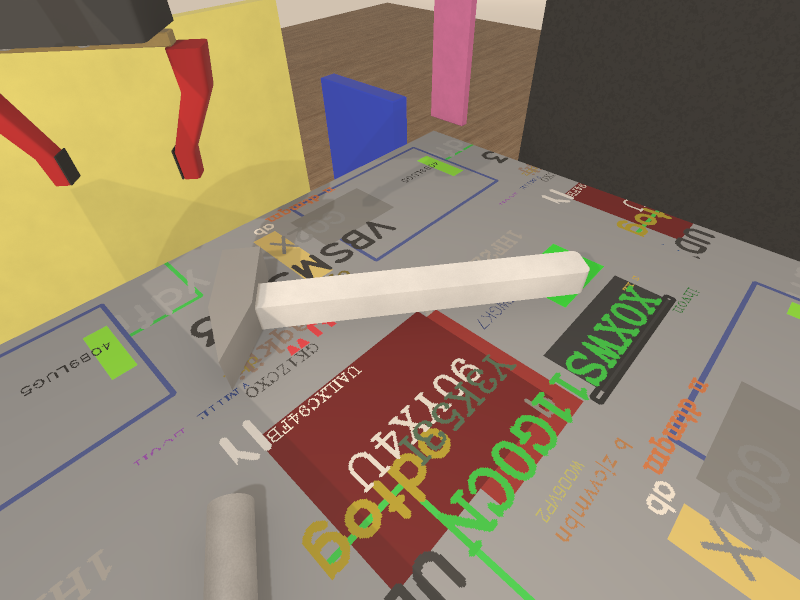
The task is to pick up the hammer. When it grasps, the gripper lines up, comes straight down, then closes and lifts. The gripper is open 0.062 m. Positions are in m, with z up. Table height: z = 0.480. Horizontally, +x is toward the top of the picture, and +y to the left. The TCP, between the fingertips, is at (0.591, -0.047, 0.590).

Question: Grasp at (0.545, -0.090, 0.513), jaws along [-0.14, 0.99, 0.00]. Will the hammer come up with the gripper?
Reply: No
